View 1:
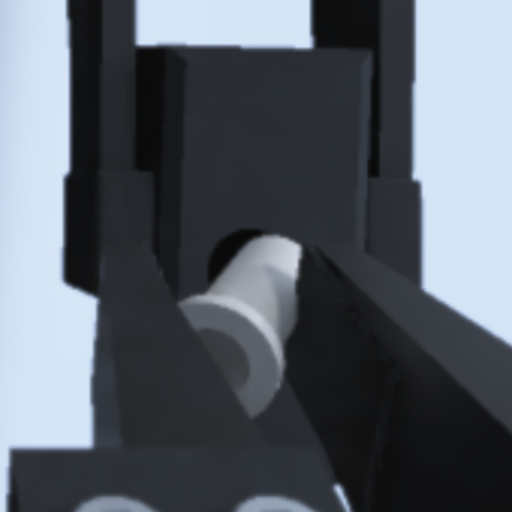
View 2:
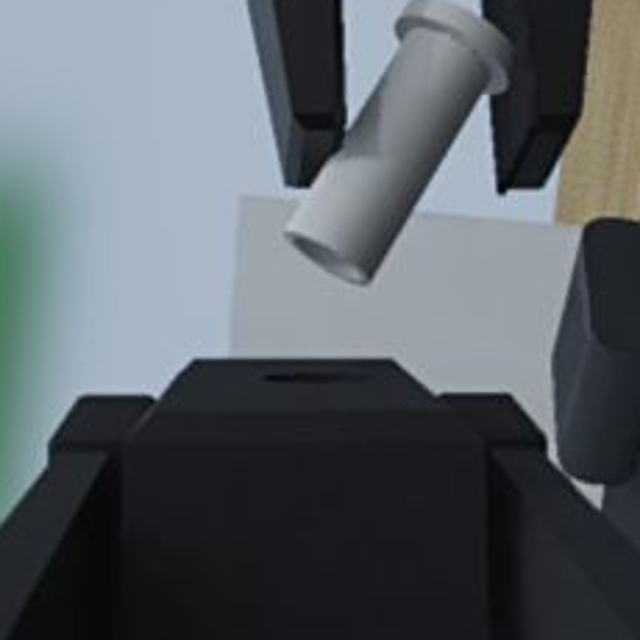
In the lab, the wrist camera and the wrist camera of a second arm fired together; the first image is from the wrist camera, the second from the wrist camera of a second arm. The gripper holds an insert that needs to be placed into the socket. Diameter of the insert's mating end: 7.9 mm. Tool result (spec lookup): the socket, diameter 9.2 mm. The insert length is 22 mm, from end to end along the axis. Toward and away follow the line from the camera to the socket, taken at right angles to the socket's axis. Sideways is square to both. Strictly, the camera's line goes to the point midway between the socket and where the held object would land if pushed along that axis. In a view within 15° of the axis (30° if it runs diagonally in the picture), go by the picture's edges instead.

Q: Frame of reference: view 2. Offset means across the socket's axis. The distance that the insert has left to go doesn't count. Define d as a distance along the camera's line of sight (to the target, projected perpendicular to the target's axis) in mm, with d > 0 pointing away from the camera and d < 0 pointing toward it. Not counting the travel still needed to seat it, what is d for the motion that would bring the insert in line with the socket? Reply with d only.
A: 1
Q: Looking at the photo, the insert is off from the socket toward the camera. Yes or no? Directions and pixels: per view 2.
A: Yes
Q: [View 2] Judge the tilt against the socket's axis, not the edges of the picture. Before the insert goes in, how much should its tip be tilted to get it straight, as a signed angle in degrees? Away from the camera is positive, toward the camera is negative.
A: +15°
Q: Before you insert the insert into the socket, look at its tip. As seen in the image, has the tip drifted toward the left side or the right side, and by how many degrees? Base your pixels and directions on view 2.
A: The left side, 31 degrees
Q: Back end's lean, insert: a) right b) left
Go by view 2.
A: a
